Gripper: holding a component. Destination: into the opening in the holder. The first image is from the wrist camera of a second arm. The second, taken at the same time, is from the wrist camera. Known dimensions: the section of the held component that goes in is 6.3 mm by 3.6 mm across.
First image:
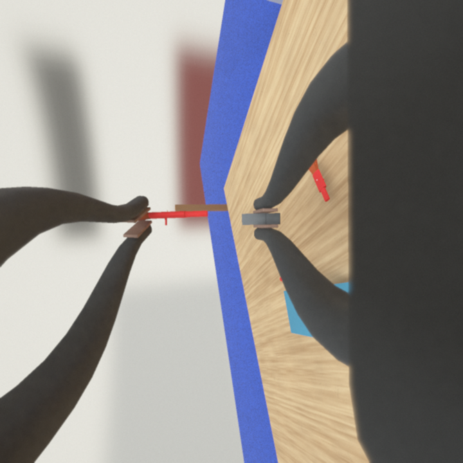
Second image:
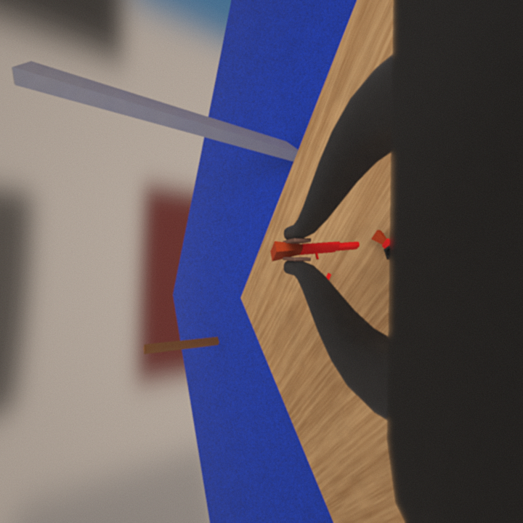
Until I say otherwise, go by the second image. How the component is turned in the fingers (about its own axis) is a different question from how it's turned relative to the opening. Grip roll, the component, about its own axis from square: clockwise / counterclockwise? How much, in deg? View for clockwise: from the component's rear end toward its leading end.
Can't tell exactly from this view: somewhere between 10 degrees counterclockwise and 47 degrees counterclockwise. I'd look again from closer, or from another side.

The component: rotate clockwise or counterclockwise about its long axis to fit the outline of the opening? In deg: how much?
Hard to tell from this view: somewhere between 27 degrees clockwise and 10 degrees counterclockwise. A closer look or another angle would help.

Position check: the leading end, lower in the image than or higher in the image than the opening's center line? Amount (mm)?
Higher, 5 mm

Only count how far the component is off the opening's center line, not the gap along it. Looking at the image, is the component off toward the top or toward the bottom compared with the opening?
It's off toward the top of the image.

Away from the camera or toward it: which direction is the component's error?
Toward the camera.

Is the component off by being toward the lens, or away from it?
Toward the lens, 2 mm.

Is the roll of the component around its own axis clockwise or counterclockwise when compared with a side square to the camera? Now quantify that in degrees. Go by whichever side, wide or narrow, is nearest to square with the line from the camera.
Can't tell exactly from this view: probably between 7 degrees counterclockwise and 44 degrees counterclockwise. I'd look again from closer, or from another side.

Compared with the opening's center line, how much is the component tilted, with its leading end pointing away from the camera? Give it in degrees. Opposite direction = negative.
+4

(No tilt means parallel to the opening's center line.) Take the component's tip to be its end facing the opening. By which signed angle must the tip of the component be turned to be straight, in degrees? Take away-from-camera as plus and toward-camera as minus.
-4°
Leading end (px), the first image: (207, 213)
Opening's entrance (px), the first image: (242, 219)
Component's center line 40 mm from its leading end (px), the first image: (145, 215)
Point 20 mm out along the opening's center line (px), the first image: (211, 220)
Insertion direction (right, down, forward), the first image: [1.00, -0.02, -0.07]
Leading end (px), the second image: (357, 245)
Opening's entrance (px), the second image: (389, 251)
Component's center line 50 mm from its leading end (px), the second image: (275, 251)
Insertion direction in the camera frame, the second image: [0.98, -0.09, 0.15]
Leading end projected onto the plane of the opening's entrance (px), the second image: (390, 242)
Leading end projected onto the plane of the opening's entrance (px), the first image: (241, 212)

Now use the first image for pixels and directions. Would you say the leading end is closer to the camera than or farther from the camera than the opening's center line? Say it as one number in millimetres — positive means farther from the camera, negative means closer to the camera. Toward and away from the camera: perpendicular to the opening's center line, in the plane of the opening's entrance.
-4

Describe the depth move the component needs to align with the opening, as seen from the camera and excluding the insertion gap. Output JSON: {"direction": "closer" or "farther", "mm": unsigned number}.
{"direction": "farther", "mm": 4}
